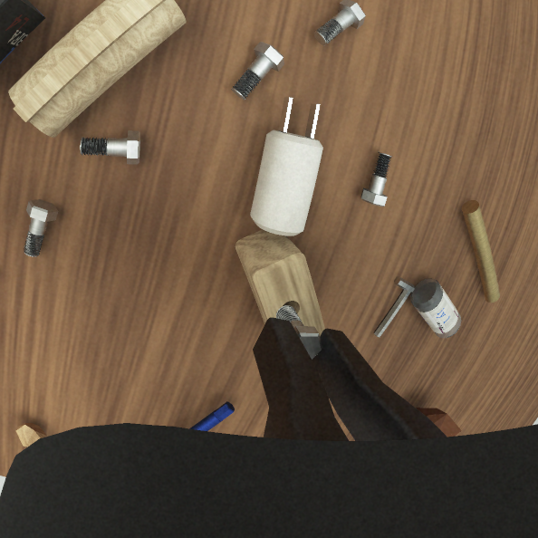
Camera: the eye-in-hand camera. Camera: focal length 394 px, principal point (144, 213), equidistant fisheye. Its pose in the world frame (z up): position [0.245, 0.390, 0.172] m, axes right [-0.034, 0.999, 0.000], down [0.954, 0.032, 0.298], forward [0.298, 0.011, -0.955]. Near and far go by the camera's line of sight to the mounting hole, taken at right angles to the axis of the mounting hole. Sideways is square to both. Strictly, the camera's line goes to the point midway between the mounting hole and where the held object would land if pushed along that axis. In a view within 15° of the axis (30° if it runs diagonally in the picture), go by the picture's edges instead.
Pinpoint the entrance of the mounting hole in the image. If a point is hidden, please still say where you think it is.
(290, 309)
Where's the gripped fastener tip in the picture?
(285, 313)
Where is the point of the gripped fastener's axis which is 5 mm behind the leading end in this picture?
(288, 320)
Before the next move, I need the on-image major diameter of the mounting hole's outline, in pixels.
21 px
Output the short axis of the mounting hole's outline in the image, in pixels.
16 px
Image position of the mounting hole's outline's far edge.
(294, 316)
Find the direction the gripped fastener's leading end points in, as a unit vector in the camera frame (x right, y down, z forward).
[0.03, -0.27, 0.96]
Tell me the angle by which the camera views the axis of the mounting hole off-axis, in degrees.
38 deg
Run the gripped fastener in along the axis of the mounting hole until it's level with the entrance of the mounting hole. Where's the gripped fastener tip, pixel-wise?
(277, 299)
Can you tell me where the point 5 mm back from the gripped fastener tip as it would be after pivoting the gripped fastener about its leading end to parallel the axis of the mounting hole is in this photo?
(289, 320)
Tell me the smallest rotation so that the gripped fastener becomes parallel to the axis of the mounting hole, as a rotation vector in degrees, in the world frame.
[-2, 1, 0]
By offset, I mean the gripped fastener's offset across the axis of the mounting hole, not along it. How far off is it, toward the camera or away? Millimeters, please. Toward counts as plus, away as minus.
+8 mm
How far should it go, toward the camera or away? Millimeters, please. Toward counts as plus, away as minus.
-8 mm
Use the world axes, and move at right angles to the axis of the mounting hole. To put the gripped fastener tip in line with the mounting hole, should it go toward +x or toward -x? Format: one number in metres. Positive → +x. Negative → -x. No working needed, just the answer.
+0.005
